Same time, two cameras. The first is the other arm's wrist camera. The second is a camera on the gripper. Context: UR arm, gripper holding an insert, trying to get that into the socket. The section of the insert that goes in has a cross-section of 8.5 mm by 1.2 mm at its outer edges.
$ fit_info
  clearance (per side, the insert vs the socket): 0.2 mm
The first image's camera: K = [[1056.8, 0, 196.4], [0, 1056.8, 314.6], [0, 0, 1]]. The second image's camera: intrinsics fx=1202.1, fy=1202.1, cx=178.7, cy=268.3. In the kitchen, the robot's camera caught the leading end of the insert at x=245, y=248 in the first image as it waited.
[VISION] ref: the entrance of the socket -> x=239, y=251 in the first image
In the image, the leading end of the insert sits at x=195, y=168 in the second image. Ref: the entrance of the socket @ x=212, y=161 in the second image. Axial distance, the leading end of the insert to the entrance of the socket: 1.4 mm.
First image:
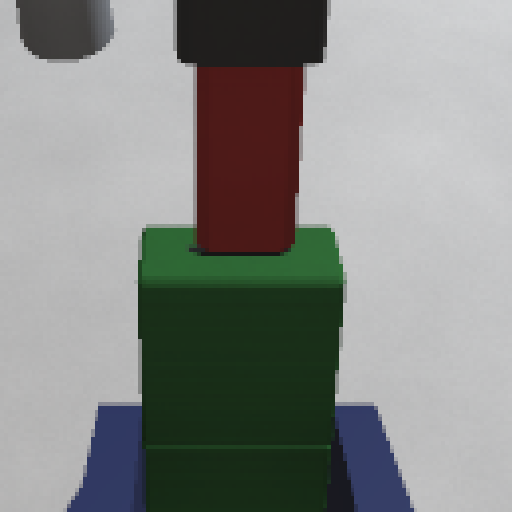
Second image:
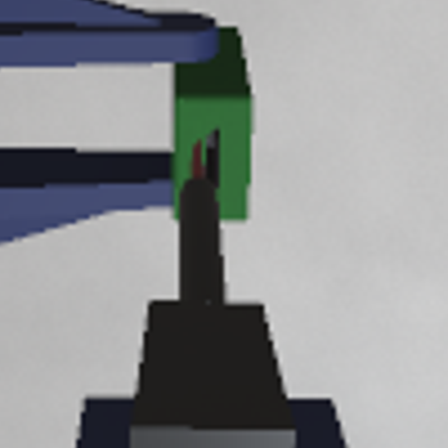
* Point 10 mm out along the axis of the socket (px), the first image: x=242, y=143
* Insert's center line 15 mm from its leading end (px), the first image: x=250, y=76
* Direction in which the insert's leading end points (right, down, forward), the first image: [0.00, 0.84, 0.54]
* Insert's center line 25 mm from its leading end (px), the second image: x=199, y=253
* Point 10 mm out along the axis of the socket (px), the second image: x=214, y=191
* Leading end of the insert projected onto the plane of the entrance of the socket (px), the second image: x=195, y=164
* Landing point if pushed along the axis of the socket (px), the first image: x=244, y=263

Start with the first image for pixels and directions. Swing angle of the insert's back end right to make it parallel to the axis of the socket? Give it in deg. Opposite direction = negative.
0

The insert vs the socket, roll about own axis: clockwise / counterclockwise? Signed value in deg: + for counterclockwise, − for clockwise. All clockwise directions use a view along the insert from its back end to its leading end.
0

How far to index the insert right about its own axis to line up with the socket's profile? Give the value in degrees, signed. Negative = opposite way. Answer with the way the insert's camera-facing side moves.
0

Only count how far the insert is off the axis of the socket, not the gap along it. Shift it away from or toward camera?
Away

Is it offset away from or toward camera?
Toward

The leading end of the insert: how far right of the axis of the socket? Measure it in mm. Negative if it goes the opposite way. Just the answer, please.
0.5

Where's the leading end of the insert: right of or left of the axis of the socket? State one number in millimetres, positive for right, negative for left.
0.5

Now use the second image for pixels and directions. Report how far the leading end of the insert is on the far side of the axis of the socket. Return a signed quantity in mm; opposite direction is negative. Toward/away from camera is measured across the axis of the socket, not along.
0.2
